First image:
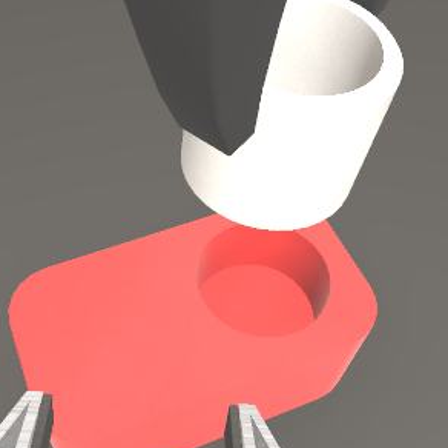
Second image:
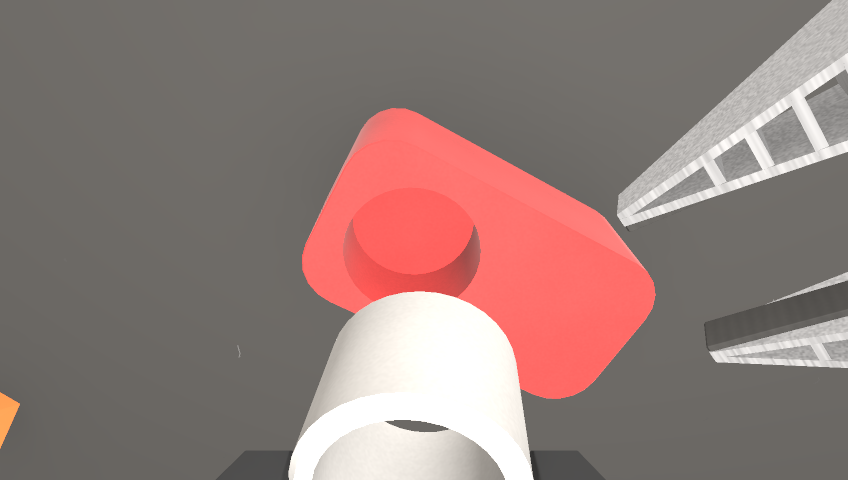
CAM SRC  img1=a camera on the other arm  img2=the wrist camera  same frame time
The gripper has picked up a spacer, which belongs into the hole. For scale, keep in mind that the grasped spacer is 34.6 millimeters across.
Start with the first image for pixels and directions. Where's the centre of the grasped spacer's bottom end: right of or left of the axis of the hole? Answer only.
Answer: left
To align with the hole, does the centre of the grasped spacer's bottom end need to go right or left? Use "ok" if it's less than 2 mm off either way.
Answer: right
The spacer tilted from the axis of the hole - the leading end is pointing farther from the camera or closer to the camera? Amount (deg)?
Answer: closer, 3°
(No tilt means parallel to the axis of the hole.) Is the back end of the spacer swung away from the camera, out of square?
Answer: Yes
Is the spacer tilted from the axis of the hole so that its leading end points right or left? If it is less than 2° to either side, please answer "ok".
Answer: left
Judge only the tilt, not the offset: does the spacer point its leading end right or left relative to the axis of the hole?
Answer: left
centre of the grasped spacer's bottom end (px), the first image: (266, 162)
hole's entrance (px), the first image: (263, 276)
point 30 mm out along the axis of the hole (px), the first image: (281, 204)
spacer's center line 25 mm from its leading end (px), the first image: (295, 57)
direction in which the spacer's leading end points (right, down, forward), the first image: [-0.07, 0.58, 0.81]
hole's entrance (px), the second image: (411, 253)
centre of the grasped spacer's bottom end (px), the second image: (422, 373)
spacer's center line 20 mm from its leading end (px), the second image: (414, 453)
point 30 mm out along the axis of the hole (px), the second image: (408, 317)
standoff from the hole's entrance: 43 mm
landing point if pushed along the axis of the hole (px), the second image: (423, 268)
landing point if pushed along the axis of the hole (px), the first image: (243, 274)
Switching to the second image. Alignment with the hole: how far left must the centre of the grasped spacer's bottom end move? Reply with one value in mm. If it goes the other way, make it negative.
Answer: 3
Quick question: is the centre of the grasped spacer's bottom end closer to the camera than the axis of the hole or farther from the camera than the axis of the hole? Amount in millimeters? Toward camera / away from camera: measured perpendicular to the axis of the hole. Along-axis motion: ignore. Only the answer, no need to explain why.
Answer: farther, 4 mm
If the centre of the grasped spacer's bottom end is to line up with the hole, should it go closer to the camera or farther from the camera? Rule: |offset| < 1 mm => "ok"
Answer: closer
